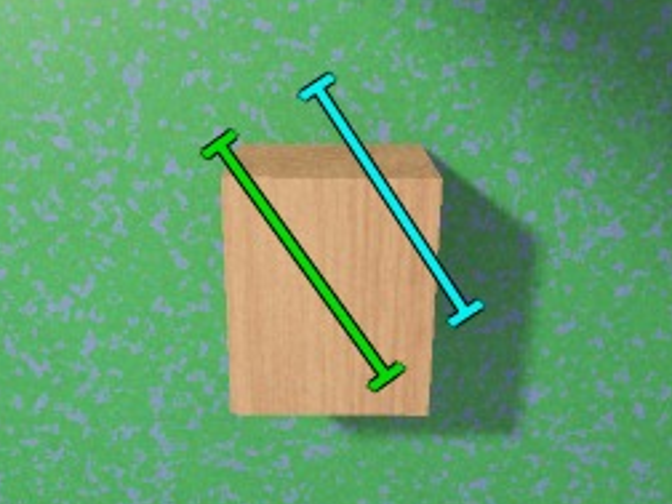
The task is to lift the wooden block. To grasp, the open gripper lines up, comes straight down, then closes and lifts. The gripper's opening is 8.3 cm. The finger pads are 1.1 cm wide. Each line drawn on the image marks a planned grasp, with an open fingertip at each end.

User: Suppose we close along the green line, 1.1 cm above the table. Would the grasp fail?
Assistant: No.
